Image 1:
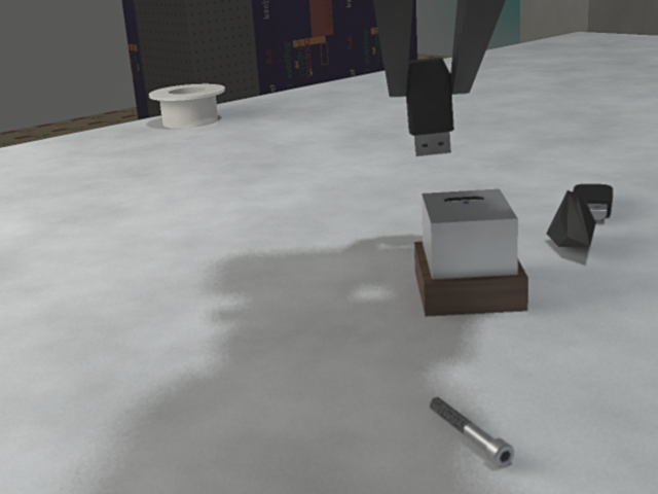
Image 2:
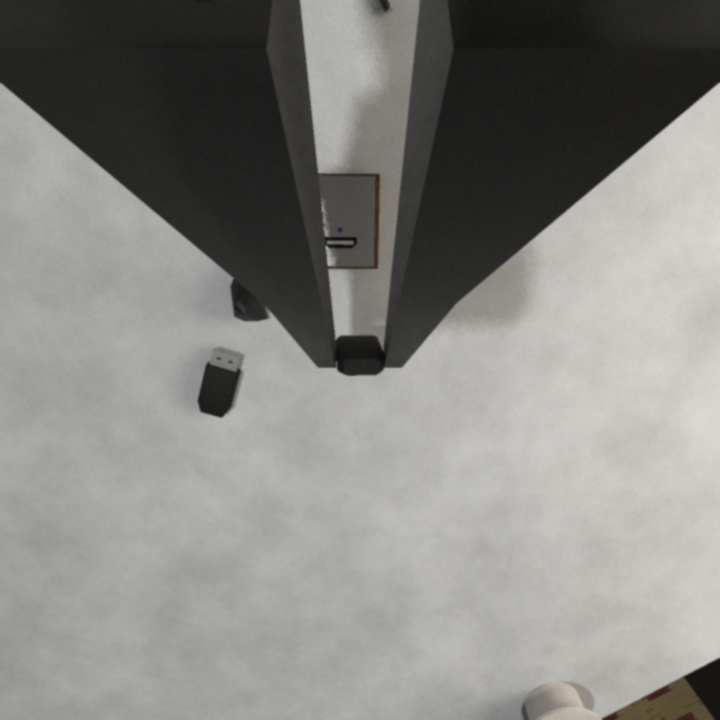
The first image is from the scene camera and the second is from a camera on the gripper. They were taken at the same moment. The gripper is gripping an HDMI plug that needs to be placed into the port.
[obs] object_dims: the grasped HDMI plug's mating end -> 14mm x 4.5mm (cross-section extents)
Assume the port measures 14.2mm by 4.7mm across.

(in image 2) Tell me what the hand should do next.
Swing the HDMI plug's back end 2.7° to the left, pivoting on its tip. Shift the HDMI plug 6.5 mm to the left and 40.5 mm toward the top of the picture. Then push it straight in.
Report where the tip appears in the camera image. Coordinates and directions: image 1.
[433, 153]
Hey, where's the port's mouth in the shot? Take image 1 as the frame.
[463, 198]
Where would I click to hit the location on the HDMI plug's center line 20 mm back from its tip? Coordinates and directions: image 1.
[429, 104]
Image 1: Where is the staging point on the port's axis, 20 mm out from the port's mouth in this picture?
[463, 143]
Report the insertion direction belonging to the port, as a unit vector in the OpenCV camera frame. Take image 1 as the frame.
[0.06, 0.94, 0.34]
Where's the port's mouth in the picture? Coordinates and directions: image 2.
[340, 242]
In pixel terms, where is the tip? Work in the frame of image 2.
[356, 339]
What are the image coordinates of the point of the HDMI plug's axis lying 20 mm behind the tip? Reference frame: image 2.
[358, 353]
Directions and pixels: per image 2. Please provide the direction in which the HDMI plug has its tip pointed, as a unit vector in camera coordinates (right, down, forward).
[-0.06, -0.31, 0.95]
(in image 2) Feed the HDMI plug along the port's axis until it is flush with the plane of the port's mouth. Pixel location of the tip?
[356, 335]
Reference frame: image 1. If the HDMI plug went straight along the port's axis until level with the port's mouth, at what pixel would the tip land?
[433, 170]
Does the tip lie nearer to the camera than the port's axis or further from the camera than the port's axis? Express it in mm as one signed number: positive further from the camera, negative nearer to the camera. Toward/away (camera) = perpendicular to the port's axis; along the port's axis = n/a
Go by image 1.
+39.5
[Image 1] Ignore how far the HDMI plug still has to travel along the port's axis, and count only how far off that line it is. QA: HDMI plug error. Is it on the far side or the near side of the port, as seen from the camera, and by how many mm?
Far side, 39.5 mm
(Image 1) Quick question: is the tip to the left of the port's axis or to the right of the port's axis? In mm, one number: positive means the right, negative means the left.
-11.2
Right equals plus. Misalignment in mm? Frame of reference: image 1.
-11.2 mm
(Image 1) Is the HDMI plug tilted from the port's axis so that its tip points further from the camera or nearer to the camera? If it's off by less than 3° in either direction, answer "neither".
neither
